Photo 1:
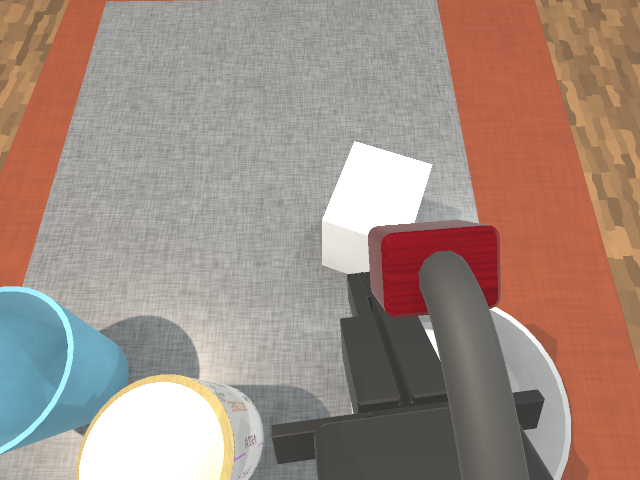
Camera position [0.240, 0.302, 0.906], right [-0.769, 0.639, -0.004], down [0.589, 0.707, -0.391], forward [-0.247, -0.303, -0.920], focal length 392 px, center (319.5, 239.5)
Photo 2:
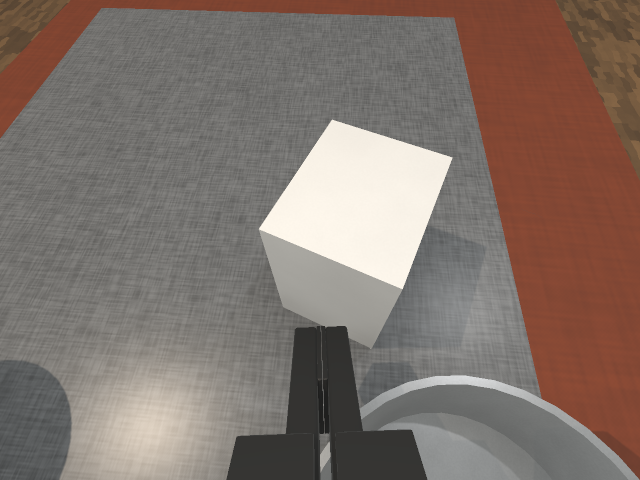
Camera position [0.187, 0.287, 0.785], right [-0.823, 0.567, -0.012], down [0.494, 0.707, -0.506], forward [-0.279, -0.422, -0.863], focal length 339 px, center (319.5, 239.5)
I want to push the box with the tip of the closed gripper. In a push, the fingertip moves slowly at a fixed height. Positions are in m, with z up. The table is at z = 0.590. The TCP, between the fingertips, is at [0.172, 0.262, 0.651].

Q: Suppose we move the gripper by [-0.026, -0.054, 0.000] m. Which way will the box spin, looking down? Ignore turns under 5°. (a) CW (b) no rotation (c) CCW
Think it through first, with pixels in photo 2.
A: The push goes from [321, 350] to [301, 221].
In photo 2, it goes mostly up.
The center of mass is at [353, 244]. Projected to the push's height, it's at [356, 226].
The push's line passes left of the center of mass.
Pushing up, left of the center of mass, turns it clockwise.
Answer: a

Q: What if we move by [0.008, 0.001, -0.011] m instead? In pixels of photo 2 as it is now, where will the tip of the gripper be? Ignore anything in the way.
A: [308, 370]

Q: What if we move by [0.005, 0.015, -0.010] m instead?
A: [331, 396]

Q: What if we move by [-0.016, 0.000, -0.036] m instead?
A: [349, 347]
